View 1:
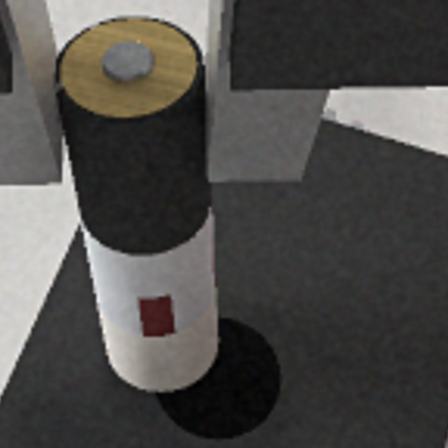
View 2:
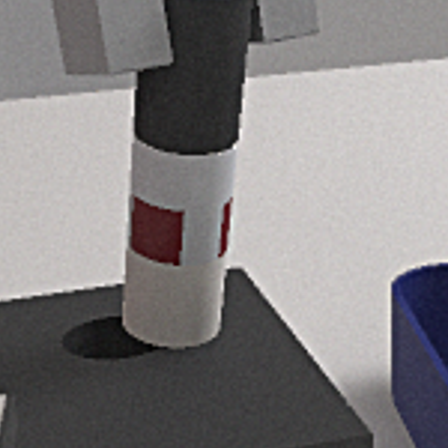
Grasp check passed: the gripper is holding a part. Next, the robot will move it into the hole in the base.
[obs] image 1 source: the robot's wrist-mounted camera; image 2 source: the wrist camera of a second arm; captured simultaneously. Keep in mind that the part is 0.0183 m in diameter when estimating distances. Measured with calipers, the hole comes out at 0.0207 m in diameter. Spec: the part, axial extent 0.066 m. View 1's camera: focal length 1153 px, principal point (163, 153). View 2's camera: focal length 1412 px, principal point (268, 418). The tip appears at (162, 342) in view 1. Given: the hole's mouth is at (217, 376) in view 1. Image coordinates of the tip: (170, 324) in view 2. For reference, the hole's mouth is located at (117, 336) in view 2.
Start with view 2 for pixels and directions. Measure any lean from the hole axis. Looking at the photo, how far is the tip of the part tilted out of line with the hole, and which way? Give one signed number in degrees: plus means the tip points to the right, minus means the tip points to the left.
-7.8°
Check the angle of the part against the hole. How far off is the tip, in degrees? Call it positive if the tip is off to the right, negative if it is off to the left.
-7.8°
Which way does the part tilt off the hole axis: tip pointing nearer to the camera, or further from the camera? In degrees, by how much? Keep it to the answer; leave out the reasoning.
7.9 degrees further
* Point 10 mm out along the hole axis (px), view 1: (219, 356)
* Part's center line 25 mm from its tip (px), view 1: (151, 255)
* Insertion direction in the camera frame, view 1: [0.01, 0.49, 0.87]
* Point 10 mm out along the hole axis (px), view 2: (112, 287)
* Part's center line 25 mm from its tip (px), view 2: (180, 202)
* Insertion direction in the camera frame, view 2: [0.04, 0.89, 0.45]
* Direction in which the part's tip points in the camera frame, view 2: [-0.11, 0.83, 0.55]
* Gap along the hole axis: 2 mm
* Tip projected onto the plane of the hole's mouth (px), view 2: (171, 332)
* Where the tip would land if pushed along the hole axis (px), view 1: (162, 346)
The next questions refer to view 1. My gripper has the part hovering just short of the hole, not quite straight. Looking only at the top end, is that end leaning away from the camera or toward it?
Away from the camera.
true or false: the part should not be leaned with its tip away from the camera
false
